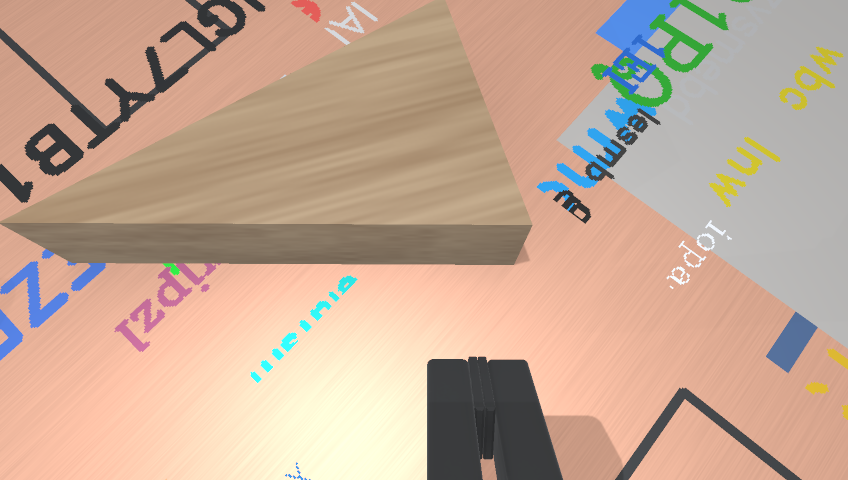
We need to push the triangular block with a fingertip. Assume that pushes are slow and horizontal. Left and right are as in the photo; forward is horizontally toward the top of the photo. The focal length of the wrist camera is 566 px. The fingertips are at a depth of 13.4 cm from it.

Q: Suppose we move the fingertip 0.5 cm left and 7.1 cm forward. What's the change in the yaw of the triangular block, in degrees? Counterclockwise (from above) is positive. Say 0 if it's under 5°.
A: 32
